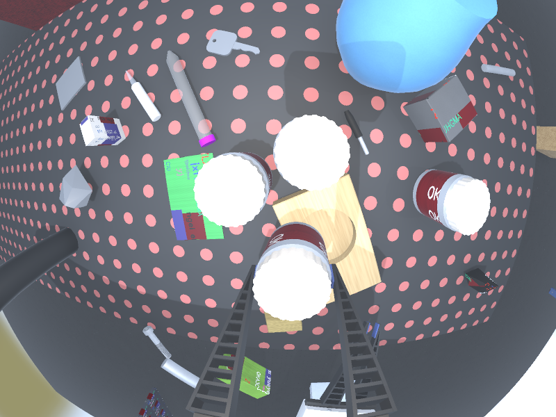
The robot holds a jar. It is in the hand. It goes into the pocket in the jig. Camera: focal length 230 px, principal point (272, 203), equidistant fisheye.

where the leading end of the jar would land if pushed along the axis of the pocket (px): (295, 244)
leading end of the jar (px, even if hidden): (296, 248)
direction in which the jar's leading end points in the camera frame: [0.13, -0.18, 0.97]
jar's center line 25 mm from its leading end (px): (295, 260)
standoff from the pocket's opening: 8.8 mm
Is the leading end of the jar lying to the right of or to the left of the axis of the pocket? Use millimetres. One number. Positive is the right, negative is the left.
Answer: -28.6
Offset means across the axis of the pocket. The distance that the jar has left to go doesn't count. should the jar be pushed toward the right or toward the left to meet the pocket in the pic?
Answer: toward the right
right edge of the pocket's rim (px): (355, 229)
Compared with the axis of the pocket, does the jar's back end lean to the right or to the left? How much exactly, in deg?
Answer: 4° left
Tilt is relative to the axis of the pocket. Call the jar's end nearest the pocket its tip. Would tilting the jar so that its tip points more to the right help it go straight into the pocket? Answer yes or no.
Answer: no
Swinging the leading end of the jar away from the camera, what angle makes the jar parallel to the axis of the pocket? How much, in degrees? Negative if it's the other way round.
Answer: -4
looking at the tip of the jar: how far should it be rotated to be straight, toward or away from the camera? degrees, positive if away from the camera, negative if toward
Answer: -4°
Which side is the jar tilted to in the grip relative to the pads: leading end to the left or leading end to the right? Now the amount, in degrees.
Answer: 3° right
